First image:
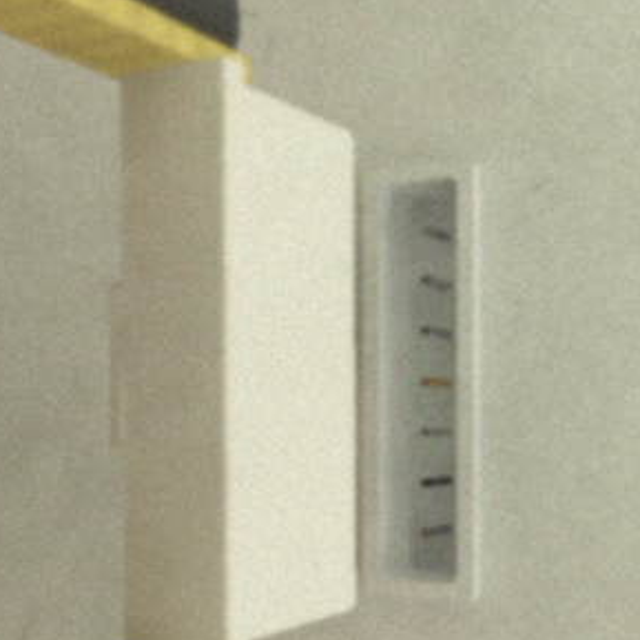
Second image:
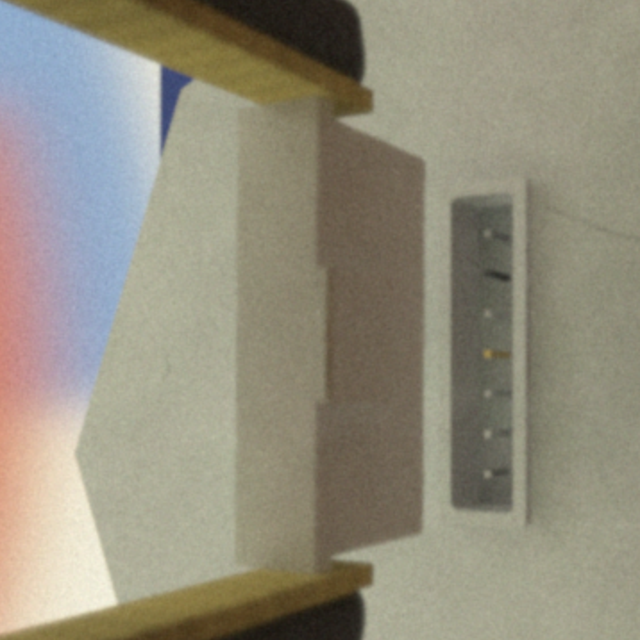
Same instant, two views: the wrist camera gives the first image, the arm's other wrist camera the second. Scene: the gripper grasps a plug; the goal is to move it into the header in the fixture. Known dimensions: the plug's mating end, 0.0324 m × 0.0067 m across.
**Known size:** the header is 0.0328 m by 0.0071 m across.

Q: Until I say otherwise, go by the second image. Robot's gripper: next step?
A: It's lined up and straight, so push it straight in.

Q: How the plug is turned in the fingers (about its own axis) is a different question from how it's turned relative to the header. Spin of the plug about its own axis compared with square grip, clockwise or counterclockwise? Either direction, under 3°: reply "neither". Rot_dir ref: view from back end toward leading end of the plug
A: neither
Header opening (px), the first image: [417, 380]
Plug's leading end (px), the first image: [312, 371]
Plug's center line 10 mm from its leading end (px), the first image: [233, 366]
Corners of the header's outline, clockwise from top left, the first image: [378, 185], [457, 176], [457, 583], [378, 578]
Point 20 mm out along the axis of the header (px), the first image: [295, 370]
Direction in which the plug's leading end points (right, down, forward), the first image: [0.49, -0.01, 0.87]
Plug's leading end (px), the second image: [392, 346]
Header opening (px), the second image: [481, 353]
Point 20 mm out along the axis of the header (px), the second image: [378, 345]
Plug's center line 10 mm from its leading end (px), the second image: [326, 340]
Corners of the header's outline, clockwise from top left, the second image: [450, 197], [512, 191], [512, 514], [450, 510]
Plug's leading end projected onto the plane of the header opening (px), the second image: [480, 353]
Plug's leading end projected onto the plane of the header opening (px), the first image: [417, 381]
